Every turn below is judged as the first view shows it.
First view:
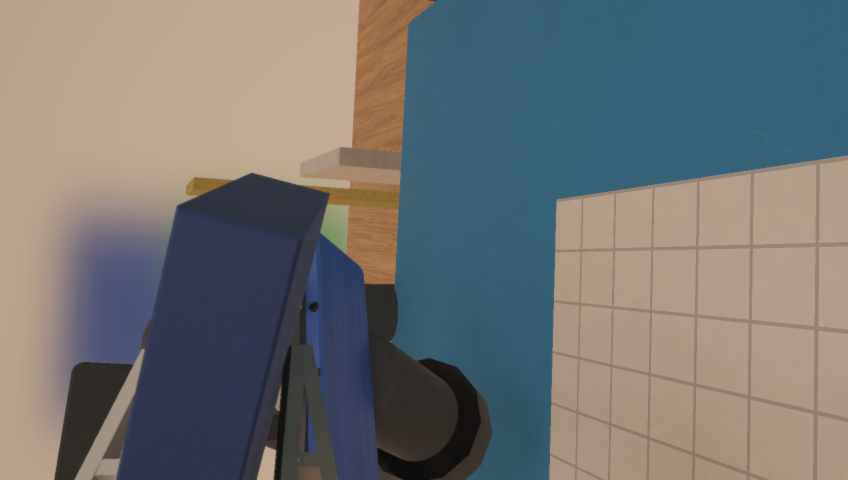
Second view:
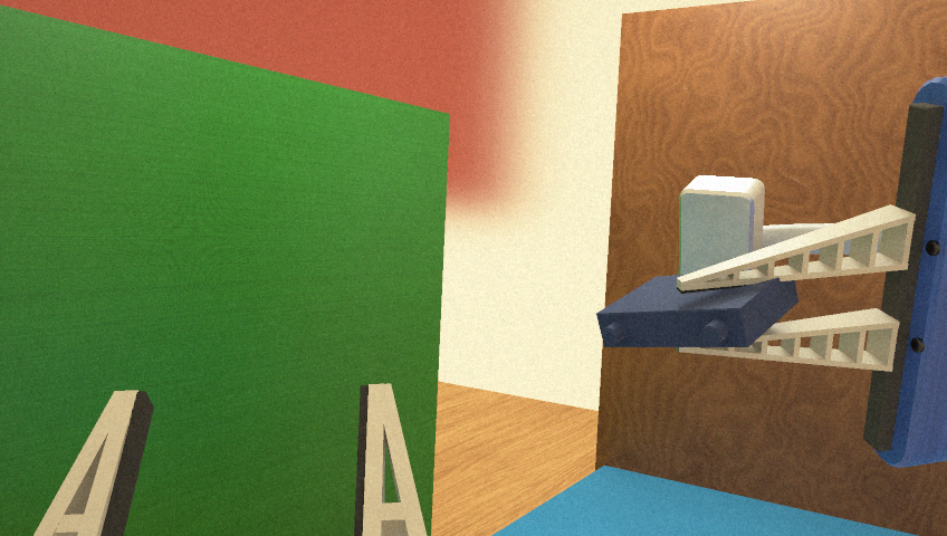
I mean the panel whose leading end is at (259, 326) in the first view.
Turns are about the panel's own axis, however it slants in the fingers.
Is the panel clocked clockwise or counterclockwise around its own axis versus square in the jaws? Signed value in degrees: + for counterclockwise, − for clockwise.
-16
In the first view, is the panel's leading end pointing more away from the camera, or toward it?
Away
